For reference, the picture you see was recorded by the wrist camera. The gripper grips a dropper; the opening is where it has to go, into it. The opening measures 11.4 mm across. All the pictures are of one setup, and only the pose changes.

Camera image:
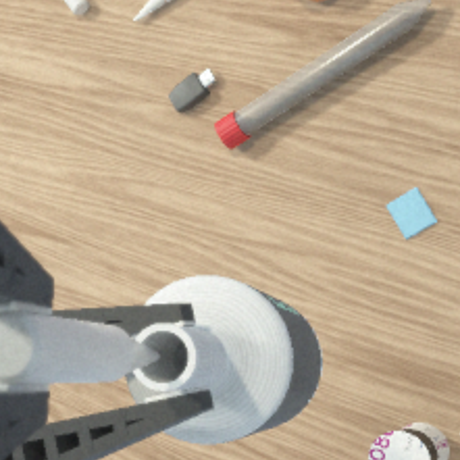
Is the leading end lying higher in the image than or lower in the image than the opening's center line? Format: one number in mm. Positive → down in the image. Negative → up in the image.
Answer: 0.0

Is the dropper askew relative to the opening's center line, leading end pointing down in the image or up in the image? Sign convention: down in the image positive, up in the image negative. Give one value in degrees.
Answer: 0

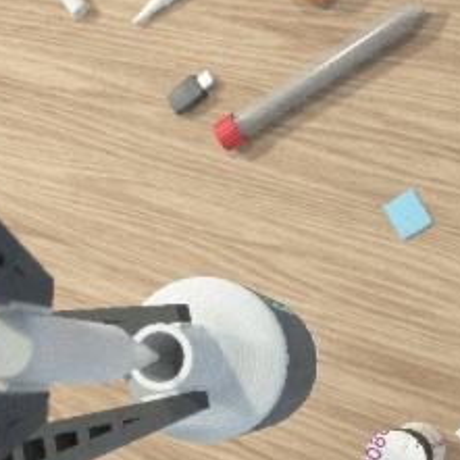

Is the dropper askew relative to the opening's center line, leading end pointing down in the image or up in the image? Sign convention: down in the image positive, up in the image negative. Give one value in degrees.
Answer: 0

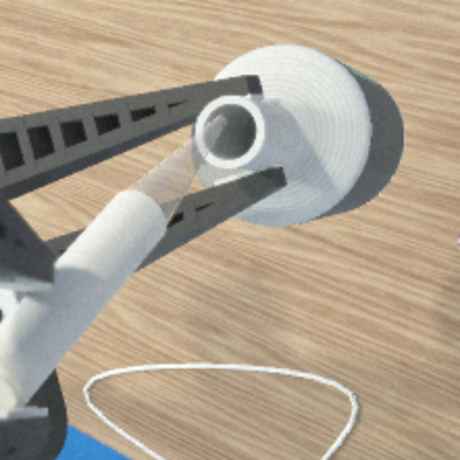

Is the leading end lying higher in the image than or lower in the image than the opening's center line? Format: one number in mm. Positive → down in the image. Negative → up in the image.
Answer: -2.1

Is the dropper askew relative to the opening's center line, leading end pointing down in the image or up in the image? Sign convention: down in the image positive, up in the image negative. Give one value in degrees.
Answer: -34

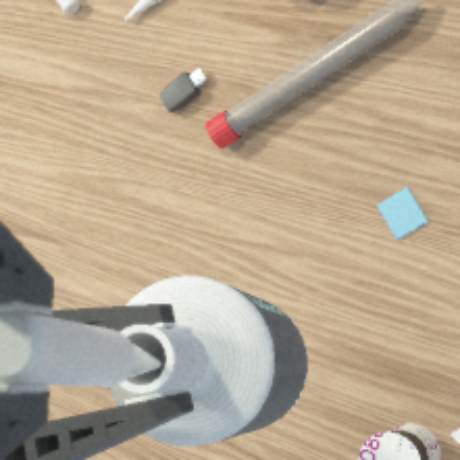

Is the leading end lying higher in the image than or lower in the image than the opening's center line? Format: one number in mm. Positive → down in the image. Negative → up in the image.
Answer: 0.9

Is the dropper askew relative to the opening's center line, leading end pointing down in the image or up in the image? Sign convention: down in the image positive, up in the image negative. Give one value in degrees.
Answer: 1

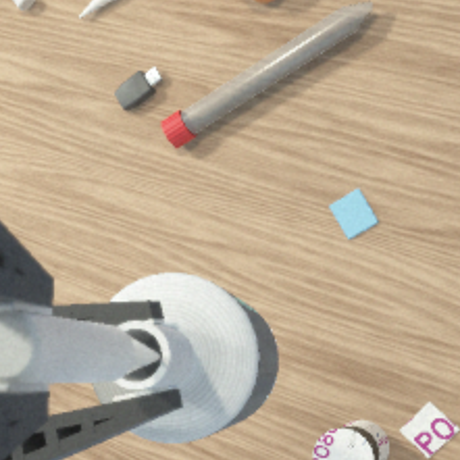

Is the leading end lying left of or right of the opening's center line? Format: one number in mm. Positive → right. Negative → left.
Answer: 4.3

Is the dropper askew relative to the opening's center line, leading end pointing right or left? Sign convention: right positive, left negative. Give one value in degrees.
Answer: 4

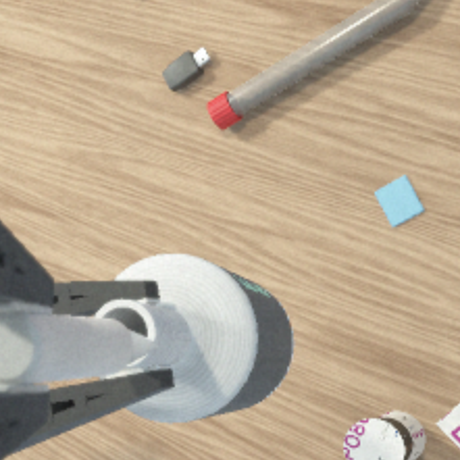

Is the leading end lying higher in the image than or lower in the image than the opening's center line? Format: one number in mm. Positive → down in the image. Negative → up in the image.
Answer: 2.1

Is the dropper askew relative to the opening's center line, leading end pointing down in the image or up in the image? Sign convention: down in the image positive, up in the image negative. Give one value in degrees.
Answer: -1

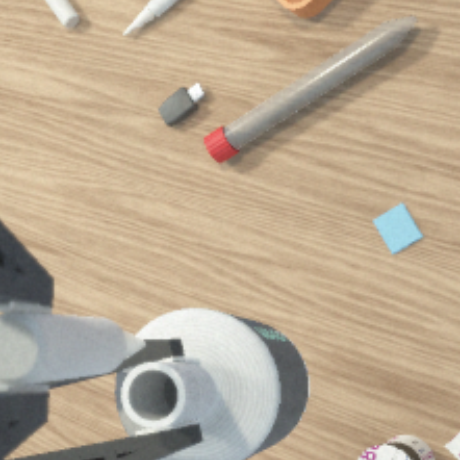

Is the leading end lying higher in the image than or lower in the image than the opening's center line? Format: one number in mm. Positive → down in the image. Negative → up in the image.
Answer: -11.0

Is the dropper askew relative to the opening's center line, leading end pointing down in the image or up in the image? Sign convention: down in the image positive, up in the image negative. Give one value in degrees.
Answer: -2
